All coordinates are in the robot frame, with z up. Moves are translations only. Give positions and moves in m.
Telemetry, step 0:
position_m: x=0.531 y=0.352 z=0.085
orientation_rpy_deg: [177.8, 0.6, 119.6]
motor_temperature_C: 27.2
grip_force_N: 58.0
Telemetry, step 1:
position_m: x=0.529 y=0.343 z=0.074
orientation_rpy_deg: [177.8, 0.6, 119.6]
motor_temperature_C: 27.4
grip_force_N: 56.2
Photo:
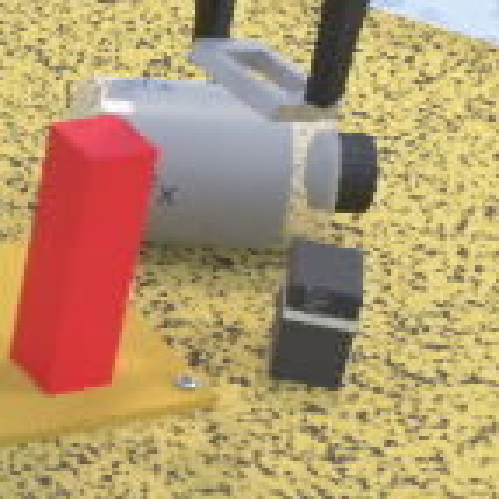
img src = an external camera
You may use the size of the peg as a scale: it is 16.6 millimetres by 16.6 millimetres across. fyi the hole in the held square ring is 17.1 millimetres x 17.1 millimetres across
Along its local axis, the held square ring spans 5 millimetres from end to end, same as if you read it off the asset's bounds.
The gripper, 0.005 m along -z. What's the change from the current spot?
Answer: x=0.000 y=0.000 z=-0.005
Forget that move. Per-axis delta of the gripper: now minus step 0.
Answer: x=-0.002 y=-0.009 z=-0.011
